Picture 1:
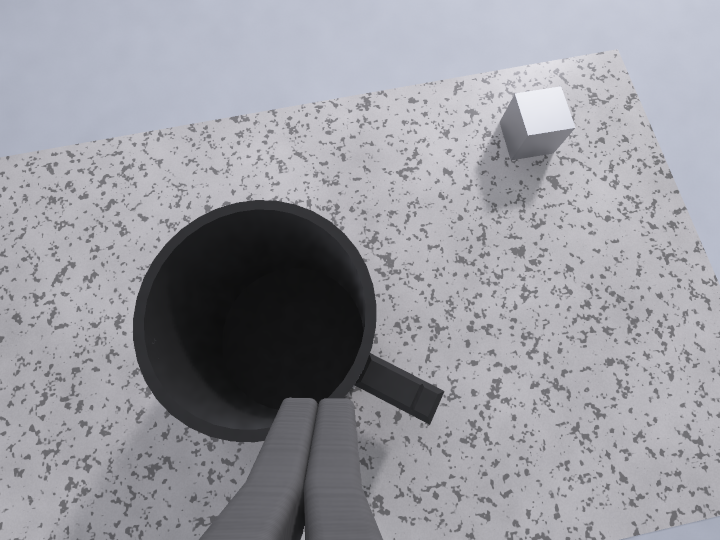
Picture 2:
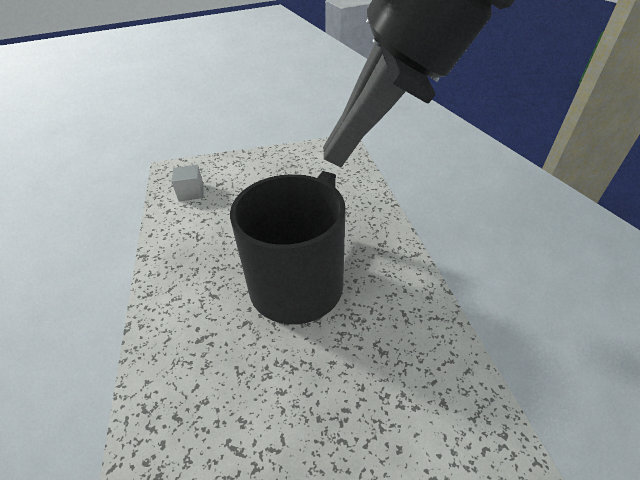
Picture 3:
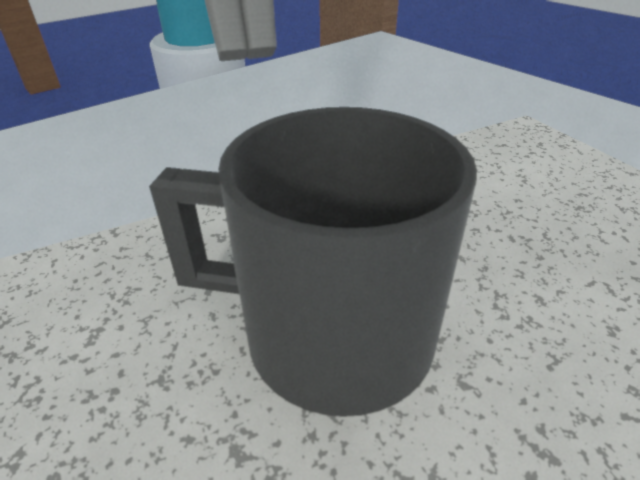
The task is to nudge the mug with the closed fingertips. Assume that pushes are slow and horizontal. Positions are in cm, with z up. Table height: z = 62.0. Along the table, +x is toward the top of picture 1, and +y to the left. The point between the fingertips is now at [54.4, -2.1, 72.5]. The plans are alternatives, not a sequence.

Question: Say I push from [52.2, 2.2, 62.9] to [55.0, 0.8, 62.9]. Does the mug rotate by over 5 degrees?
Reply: No

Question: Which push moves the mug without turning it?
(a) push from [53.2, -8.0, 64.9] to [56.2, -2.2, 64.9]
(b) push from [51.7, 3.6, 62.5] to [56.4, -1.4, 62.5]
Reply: (a)

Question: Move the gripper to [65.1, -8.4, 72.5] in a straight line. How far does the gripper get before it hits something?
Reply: All the way

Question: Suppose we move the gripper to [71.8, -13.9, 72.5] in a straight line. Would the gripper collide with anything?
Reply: No

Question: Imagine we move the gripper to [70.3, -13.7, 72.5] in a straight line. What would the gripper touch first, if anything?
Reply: Nothing

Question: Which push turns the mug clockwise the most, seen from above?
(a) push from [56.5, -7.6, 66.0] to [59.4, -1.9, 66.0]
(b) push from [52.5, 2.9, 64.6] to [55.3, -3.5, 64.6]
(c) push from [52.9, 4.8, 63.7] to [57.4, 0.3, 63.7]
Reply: (c)
